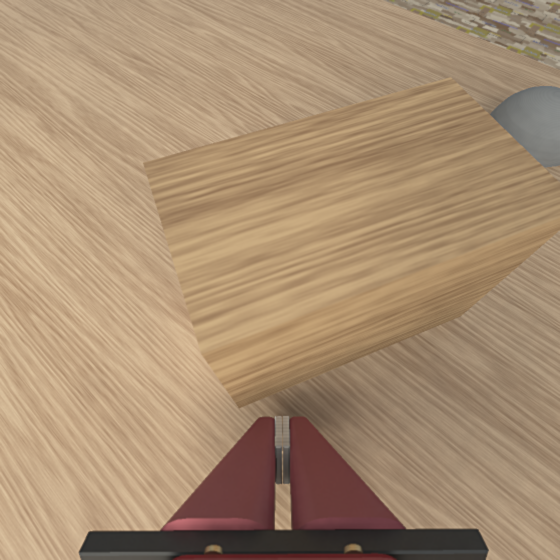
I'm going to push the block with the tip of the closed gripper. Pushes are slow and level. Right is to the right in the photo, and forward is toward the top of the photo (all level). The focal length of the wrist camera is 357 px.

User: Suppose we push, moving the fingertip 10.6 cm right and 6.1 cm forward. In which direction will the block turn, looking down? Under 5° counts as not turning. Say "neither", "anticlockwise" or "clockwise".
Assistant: neither

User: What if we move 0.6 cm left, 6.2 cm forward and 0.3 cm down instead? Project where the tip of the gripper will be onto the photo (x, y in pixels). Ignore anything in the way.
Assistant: (268, 290)
